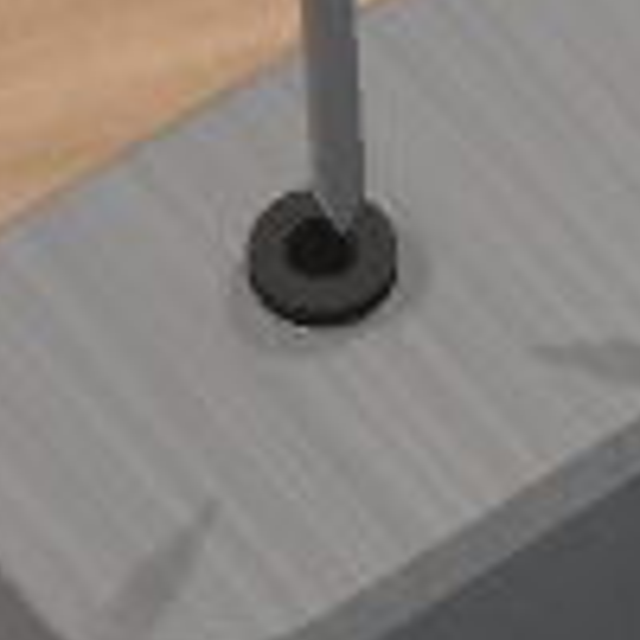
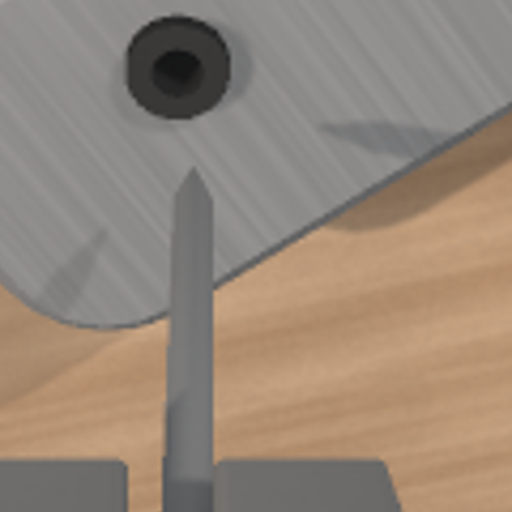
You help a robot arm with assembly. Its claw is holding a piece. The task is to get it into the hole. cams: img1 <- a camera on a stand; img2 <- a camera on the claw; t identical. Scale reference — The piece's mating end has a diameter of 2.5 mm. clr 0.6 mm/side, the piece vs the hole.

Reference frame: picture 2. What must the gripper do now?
Shift the piece 0.9 mm to the left and 3.5 mm nearer to the camera. Then push it straight in.
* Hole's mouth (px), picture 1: (322, 248)
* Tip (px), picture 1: (342, 230)
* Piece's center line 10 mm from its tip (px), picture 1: (334, 114)
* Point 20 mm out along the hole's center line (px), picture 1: (315, 7)
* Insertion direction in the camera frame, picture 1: [-0.03, 0.54, 0.84]
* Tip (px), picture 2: (193, 169)
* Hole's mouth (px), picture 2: (177, 73)
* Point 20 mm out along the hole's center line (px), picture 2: (179, 239)
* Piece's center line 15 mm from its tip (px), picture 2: (190, 313)
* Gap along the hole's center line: 6.7 mm
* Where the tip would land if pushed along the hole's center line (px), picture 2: (192, 118)
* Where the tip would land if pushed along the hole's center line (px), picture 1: (343, 308)
